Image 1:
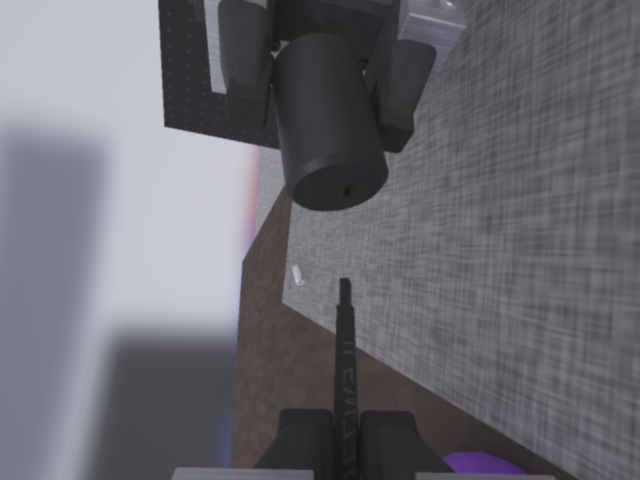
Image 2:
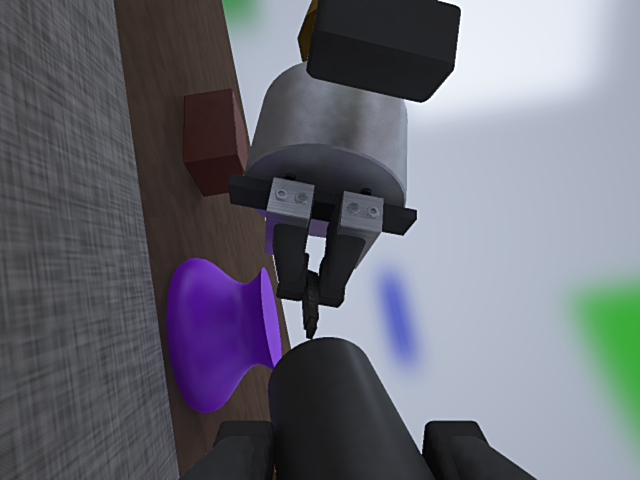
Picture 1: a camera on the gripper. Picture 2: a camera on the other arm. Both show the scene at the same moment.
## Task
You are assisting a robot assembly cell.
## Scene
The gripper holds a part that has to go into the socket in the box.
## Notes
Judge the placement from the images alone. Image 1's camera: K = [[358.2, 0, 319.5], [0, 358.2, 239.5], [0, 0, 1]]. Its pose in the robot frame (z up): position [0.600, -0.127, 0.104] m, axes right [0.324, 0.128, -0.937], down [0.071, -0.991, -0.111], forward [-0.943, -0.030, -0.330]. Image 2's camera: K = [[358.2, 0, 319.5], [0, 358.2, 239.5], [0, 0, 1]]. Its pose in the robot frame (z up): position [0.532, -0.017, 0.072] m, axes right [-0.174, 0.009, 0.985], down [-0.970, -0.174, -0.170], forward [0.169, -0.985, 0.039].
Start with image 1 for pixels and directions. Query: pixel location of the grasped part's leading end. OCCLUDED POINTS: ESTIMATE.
(345, 280)
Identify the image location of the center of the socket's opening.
(348, 192)
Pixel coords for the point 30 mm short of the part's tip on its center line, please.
(346, 420)
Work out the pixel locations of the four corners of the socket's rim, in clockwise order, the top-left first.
(346, 186), (356, 186), (350, 197), (341, 197)
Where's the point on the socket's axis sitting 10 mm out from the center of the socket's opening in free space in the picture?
(355, 225)
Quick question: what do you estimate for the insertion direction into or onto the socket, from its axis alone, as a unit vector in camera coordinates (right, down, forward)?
[-0.15, -0.91, 0.38]
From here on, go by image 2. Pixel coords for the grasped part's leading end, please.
(311, 333)
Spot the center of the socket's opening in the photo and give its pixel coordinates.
(308, 385)
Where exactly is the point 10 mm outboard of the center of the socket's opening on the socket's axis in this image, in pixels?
(302, 362)
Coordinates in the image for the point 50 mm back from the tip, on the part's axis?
(309, 280)
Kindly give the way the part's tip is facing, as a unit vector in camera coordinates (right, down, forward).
[0.04, 0.24, -0.97]
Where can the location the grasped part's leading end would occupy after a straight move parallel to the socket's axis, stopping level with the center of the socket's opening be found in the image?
(328, 382)
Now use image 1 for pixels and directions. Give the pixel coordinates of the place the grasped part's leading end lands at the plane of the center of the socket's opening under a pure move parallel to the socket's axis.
(329, 192)
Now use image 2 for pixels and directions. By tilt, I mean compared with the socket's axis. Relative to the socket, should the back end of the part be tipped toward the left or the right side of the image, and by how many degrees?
Toward the left side, 8 degrees
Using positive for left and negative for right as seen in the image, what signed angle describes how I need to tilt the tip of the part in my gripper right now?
-8°
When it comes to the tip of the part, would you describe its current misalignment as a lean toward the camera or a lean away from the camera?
Toward
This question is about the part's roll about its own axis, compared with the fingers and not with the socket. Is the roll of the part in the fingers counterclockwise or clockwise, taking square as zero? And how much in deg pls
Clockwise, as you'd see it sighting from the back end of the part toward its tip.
counterclockwise, 12°
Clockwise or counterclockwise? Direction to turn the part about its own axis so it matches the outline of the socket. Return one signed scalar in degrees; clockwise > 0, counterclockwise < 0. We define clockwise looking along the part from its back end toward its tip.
23
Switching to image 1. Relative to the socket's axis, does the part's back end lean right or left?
left
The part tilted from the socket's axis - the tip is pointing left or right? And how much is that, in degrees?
right, 10°
